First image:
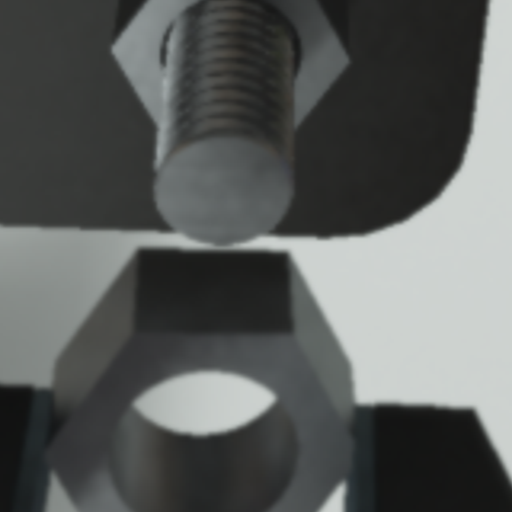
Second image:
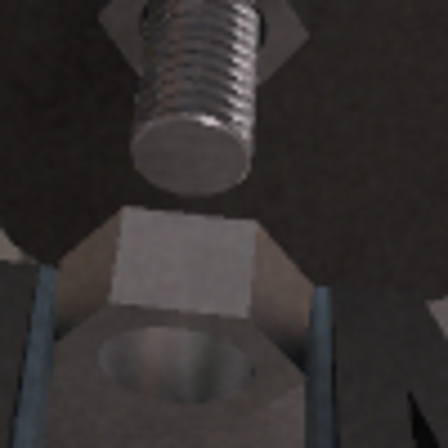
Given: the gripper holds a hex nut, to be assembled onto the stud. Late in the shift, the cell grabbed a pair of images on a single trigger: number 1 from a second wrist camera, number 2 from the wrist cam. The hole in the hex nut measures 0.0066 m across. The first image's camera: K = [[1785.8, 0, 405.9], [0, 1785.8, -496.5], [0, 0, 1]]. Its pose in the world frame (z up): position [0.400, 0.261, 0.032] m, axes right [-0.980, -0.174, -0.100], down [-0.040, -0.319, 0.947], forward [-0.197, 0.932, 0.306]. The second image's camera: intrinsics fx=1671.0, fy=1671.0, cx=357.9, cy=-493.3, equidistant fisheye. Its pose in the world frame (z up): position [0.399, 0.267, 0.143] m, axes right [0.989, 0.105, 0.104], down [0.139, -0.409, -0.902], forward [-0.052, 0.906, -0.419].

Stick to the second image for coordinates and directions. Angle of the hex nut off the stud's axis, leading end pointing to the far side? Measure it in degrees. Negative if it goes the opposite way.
-6
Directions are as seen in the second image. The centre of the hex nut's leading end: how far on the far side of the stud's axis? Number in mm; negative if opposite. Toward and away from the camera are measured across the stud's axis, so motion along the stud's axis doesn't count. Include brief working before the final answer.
The second image: leading end at (188, 269), stud at (190, 158)
The first image: leading end at (205, 357), stud at (223, 192)
Let g be the gap along the axis, d the offset away from the second image's camera, and s the offset to the right in the second image
s ≈ 0.3 mm
In the second image it looks 5.0 mm out along the axis: 0.74 g + 0.67 d = 5.0
In the first image it looks 5.8 mm out along the axis: 0.63 g - 0.77 d - 0.03 s = 5.8
Solving: g = 7.8 mm, d = -1.2 mm
So: -1.2
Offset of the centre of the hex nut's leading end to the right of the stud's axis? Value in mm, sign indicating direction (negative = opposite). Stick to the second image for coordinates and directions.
0.3
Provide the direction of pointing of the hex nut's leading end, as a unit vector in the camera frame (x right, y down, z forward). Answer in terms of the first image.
[-0.10, -0.21, 0.97]
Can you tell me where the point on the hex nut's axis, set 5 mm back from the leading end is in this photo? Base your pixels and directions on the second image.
(176, 364)
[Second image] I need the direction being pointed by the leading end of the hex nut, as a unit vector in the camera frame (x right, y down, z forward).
[0.03, -0.51, 0.86]
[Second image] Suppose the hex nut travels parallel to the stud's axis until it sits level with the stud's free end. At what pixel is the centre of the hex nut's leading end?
(199, 143)
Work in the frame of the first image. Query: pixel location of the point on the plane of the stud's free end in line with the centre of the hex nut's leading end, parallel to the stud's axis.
(213, 214)
